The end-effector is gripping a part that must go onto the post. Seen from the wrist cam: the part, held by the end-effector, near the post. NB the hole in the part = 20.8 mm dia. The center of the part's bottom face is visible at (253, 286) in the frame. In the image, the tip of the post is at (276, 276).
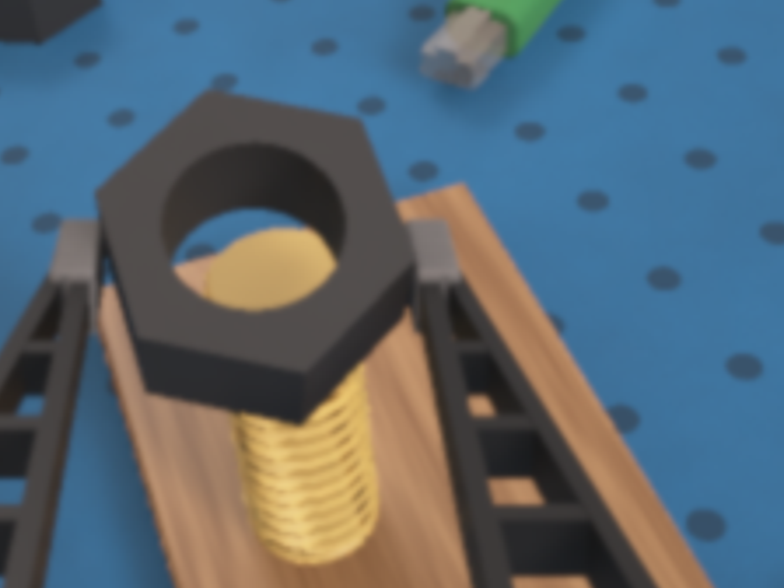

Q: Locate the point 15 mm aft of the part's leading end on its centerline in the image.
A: (253, 231)
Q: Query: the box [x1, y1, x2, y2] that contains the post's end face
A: [209, 229, 344, 326]
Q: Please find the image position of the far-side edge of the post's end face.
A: (268, 230)
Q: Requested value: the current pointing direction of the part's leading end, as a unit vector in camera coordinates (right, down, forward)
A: [0.00, 0.54, 0.84]
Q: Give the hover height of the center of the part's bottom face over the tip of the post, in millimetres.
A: 13 mm
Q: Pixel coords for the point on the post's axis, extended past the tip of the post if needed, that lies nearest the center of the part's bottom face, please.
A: (264, 203)
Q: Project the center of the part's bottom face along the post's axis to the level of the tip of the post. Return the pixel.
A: (265, 360)
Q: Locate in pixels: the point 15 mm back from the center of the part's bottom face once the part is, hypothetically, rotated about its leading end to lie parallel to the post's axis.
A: (237, 194)
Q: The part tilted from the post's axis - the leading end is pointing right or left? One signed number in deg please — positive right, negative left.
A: -4.5
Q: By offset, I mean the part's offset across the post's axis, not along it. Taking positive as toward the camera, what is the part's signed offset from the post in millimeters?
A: +14 mm
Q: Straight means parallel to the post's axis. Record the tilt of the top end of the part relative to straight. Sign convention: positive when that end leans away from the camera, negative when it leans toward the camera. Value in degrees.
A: -21.5°
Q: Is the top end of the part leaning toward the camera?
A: Yes
